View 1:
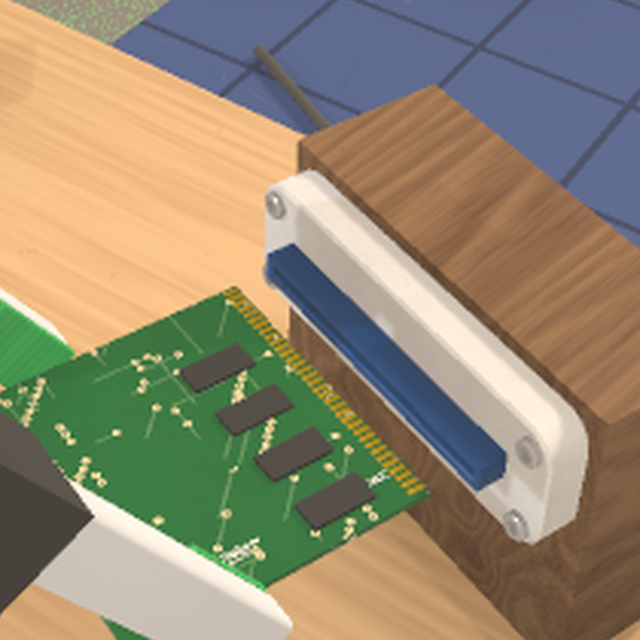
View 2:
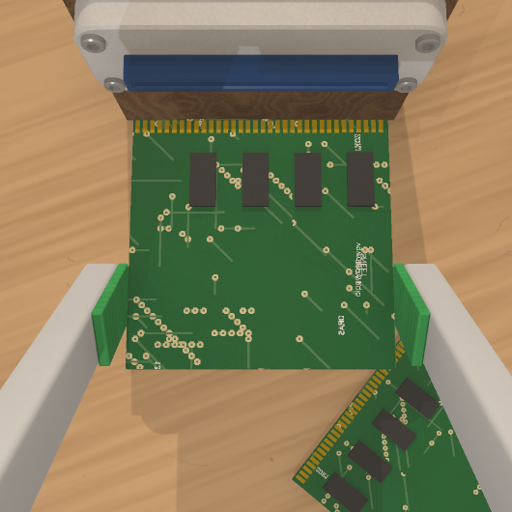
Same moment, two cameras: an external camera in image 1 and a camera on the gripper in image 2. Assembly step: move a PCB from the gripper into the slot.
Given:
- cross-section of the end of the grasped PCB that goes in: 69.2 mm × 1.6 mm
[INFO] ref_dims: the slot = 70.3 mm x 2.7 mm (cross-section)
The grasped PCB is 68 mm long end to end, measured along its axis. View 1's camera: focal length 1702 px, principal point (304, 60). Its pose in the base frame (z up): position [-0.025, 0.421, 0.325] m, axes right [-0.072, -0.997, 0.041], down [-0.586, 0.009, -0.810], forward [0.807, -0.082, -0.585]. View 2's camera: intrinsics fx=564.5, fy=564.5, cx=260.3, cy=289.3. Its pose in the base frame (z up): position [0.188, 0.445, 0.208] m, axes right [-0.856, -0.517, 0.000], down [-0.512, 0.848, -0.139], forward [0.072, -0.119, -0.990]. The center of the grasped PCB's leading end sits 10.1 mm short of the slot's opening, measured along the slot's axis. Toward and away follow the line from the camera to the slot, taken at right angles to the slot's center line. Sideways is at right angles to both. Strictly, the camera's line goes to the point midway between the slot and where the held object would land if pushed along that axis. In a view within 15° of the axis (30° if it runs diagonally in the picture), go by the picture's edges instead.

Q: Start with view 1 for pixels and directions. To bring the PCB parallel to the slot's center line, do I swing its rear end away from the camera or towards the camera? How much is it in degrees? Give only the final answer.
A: 0°
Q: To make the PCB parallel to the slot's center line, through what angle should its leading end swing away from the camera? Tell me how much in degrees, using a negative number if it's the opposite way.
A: 0
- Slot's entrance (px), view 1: (365, 365)
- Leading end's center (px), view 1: (327, 384)
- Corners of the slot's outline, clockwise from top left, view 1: (273, 266), (471, 468), (470, 477), (272, 275)
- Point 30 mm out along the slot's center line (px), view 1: (248, 424)
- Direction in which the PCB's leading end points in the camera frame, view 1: [0.82, -0.31, 0.49]
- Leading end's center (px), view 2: (260, 119)
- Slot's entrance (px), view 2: (260, 85)
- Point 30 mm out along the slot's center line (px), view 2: (260, 190)
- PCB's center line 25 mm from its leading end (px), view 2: (260, 208)
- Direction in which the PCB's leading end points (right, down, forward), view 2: [0.00, -0.99, 0.14]
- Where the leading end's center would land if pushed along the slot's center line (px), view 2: (260, 85)
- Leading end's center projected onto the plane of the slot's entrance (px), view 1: (365, 365)
